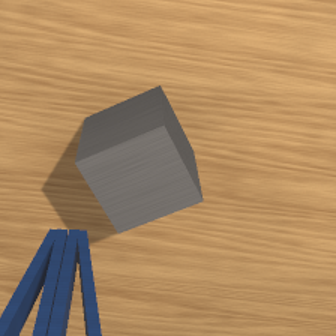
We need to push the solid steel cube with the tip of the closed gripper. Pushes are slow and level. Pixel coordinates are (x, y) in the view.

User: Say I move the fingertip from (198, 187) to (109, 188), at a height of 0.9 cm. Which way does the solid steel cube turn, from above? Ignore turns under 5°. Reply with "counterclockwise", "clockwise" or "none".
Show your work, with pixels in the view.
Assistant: In the view, it goes mostly left.
The center of mass is at (140, 156). Projected to the push's height, it's at (140, 145).
The push's line passes below the center of mass.
Pushing left, below the center of mass, turns it clockwise.
Answer: clockwise
